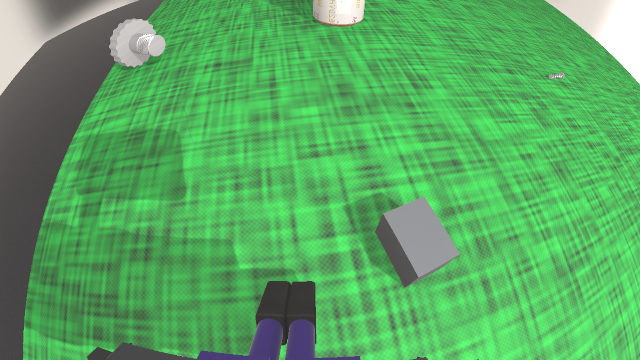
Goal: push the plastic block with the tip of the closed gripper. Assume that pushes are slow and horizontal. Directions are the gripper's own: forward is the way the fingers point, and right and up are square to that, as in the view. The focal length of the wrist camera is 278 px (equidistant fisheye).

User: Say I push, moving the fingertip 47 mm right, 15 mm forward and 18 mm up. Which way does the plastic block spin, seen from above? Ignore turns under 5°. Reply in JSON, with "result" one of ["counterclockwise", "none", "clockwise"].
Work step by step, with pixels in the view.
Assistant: The push goes from (291, 294) to (398, 238).
In the view, it goes mostly right.
The center of mass is at (415, 242).
The push's line passes above the center of mass.
Pushing right, above the center of mass, turns it clockwise.
Answer: {"result": "clockwise"}
